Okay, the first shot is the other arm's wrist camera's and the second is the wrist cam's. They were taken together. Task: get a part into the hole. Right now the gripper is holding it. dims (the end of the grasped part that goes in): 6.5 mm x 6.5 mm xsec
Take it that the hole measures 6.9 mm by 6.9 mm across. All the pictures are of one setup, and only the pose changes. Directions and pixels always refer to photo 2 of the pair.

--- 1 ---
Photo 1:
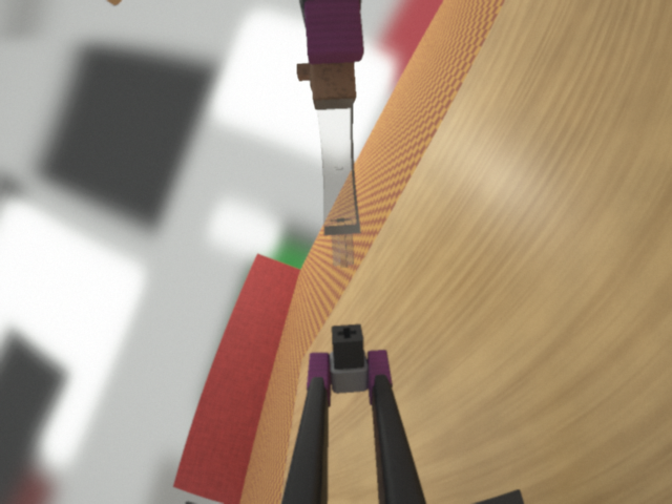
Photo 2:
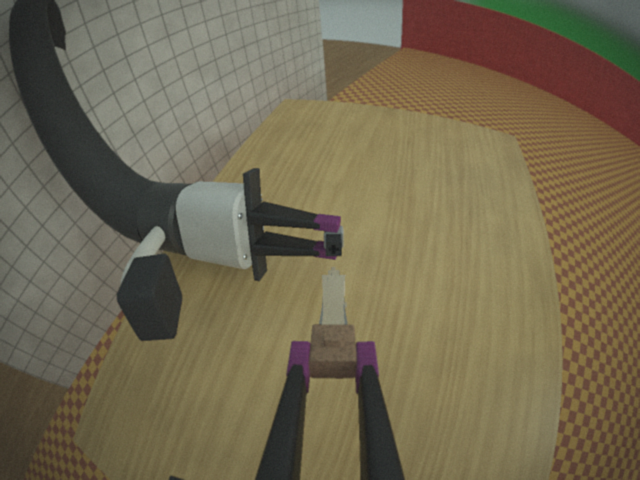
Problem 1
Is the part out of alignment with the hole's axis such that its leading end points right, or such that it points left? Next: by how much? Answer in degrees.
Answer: 0 degrees
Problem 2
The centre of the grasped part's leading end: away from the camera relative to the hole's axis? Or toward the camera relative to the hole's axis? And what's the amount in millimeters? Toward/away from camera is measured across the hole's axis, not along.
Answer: 0 mm
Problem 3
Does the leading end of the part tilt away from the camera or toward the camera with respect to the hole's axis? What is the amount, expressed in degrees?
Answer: 0 degrees
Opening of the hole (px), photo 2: (333, 249)
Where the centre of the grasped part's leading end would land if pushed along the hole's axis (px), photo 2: (333, 249)
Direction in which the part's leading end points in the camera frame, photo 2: [0.04, -0.46, 0.89]

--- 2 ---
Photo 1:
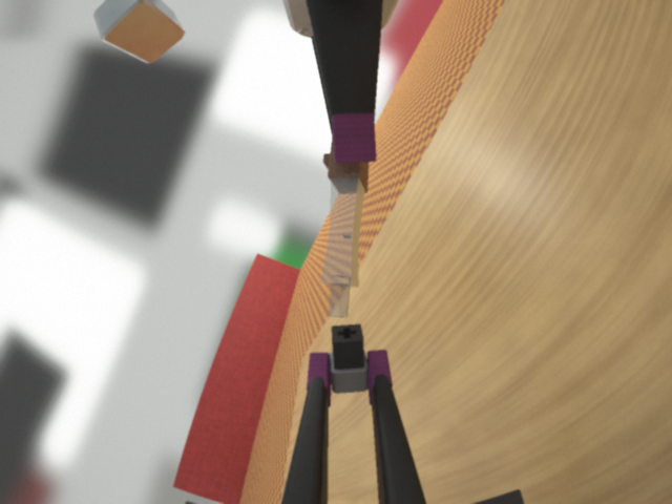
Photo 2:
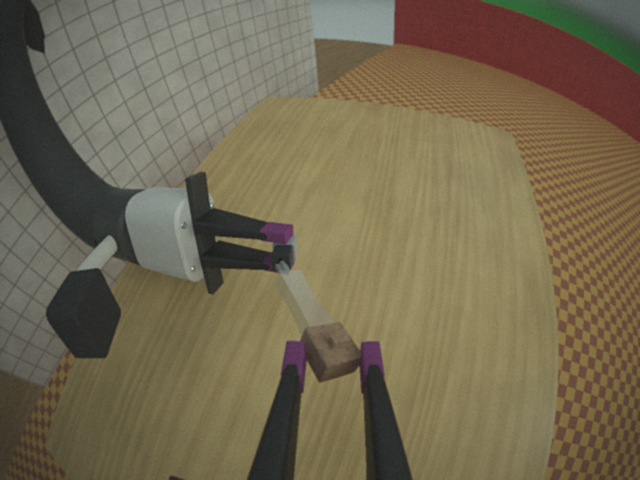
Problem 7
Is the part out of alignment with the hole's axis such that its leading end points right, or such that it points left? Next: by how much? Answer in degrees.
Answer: Left, 30 degrees
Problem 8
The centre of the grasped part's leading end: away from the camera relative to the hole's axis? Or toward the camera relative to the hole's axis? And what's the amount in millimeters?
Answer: Toward, 3 mm
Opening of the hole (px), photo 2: (280, 263)
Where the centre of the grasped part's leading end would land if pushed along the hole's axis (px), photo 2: (282, 259)
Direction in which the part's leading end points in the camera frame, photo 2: [-0.44, -0.53, 0.73]

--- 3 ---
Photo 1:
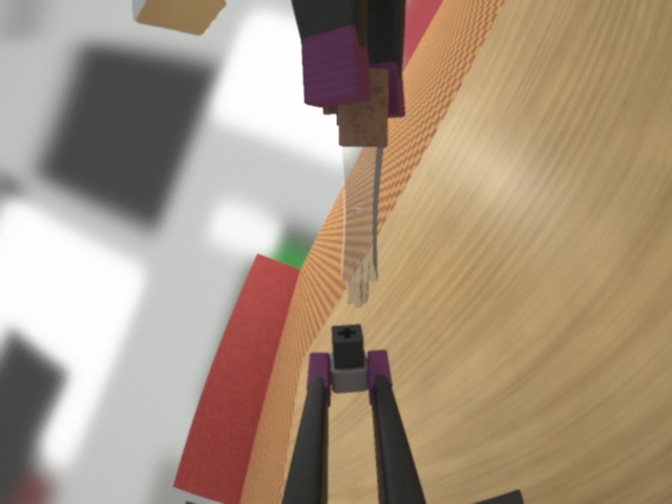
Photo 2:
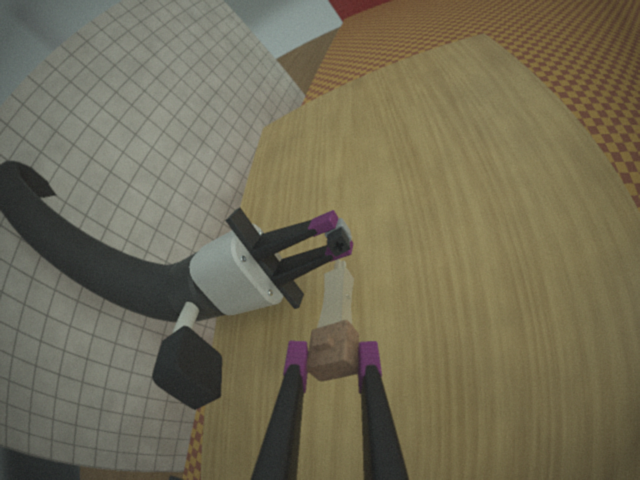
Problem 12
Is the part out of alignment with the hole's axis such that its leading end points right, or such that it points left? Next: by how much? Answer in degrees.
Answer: Right, 4 degrees
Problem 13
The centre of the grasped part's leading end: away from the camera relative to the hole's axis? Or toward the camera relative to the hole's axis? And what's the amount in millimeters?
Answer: Away, 4 mm
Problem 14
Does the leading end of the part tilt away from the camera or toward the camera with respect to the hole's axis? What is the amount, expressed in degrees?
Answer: Toward, 5 degrees
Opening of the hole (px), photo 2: (338, 246)
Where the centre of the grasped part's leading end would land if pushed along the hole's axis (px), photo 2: (339, 252)
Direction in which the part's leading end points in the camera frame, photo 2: [0.10, -0.54, 0.84]

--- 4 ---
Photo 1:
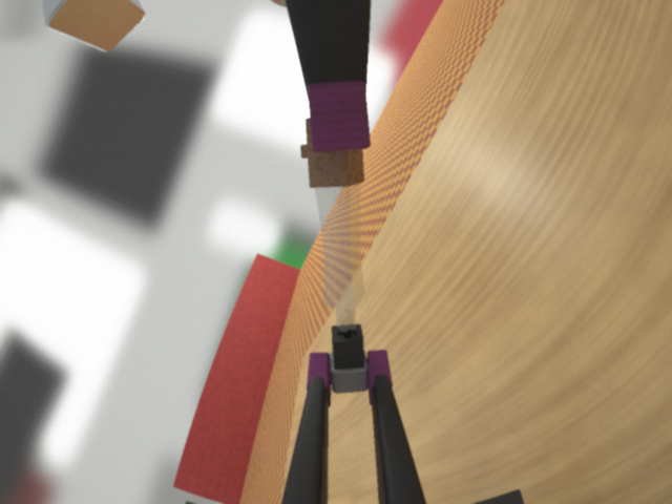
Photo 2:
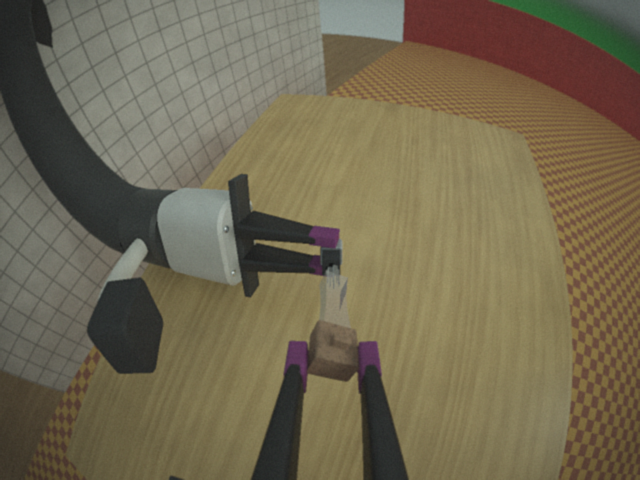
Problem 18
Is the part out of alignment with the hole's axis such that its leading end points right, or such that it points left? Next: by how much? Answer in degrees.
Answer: 0 degrees
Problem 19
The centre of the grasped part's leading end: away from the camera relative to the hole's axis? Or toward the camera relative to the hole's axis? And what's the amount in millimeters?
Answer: 0 mm
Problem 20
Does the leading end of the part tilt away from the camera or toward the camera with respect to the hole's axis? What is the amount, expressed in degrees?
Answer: 0 degrees
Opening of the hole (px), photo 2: (331, 268)
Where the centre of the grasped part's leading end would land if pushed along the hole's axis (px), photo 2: (333, 268)
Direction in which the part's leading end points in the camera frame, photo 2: [0.04, -0.48, 0.88]

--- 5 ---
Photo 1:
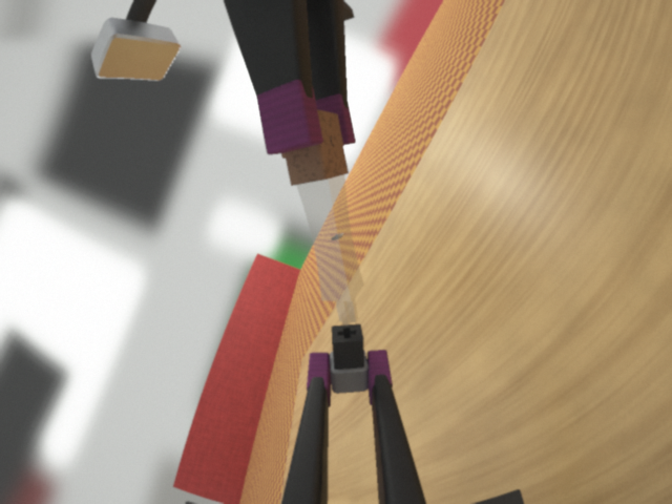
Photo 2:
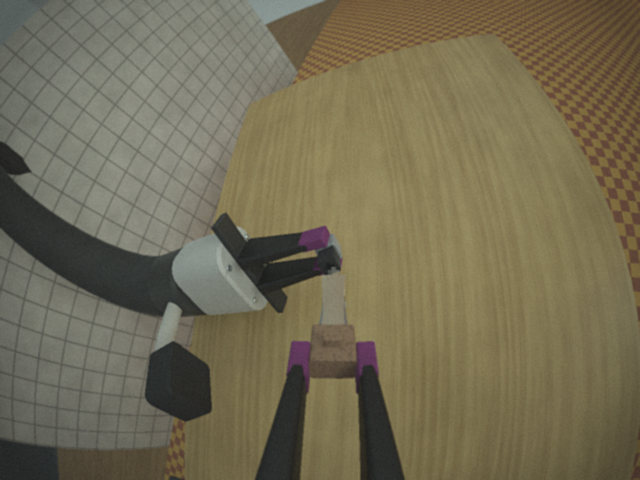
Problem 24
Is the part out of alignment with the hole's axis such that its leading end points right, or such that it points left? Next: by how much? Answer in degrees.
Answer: Right, 2 degrees
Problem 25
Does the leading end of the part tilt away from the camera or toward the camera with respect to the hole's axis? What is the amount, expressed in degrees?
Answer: Away, 7 degrees
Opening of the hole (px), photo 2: (329, 267)
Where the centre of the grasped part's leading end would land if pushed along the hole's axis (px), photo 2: (333, 267)
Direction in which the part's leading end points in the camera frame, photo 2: [0.04, -0.46, 0.89]
